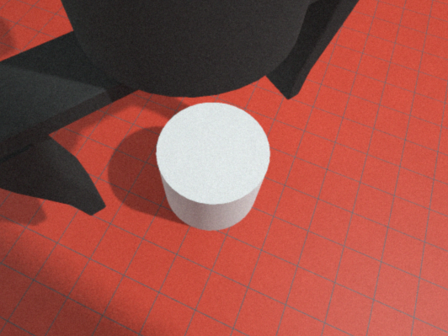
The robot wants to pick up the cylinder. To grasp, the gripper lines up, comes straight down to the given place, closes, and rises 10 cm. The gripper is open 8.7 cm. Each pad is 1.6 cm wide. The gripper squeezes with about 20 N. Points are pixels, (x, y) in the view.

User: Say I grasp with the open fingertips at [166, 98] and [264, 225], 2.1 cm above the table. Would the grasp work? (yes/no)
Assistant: yes
